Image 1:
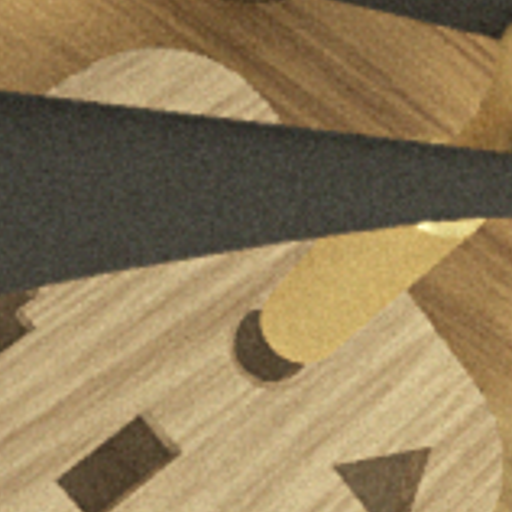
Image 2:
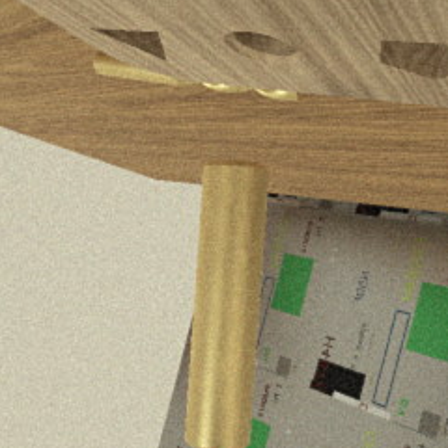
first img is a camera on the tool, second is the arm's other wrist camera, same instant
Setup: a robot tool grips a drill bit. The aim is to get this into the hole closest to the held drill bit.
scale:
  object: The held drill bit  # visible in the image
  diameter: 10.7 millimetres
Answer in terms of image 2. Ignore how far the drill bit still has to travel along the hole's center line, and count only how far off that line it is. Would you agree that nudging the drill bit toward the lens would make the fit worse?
Yes
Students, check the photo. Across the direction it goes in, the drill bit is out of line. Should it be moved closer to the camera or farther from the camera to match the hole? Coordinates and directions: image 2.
Farther
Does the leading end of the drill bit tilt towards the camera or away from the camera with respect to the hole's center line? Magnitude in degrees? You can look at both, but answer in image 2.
1° towards
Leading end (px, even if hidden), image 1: [299, 325]
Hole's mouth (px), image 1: [275, 342]
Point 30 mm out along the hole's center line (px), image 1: [347, 317]
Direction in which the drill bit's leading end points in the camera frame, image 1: [-0.47, 0.31, 0.83]
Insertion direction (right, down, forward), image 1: [-0.48, 0.13, 0.87]
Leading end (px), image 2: [236, 163]
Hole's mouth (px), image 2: [263, 49]
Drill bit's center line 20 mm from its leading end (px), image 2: [228, 285]
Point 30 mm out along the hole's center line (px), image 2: [218, 223]
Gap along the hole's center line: 20.0 mm
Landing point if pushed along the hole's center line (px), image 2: [267, 44]
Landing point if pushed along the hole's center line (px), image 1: [256, 341]
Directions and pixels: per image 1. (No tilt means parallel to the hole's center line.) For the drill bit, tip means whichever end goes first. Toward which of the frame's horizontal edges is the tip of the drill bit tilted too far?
Toward the bottom edge
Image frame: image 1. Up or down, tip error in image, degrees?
Down 10°
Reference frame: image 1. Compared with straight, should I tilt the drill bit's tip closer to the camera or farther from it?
Farther from the camera.
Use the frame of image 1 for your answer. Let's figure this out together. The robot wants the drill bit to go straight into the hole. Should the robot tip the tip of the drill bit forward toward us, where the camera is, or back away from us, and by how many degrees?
Back away from us, 4 degrees.
